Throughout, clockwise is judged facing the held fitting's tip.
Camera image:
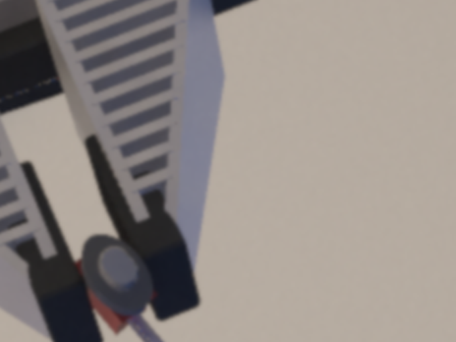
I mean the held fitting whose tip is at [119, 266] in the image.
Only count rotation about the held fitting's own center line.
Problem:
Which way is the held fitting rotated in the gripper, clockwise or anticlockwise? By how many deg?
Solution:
anticlockwise, 18°
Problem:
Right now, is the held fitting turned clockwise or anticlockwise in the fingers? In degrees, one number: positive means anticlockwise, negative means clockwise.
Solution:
18
